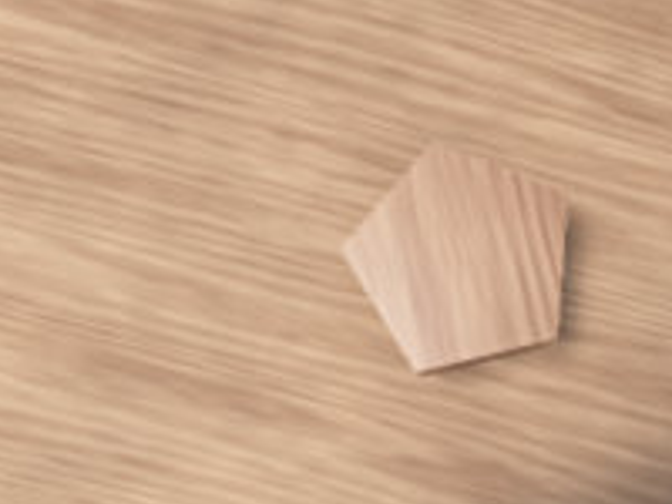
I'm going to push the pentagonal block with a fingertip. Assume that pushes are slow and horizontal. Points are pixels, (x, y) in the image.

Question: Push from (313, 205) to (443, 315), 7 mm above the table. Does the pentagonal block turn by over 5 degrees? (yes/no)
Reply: yes
